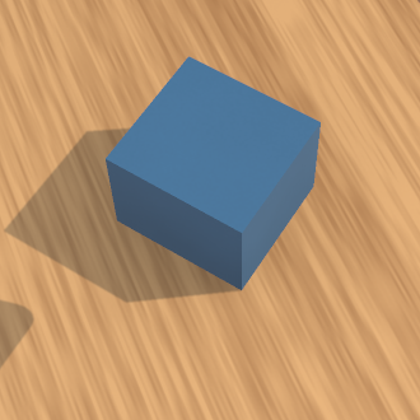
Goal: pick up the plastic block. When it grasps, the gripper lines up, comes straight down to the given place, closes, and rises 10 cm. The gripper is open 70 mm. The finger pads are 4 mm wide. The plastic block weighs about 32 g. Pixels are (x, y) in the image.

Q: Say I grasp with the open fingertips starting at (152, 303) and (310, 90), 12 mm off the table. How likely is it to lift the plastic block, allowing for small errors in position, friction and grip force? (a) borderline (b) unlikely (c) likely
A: c
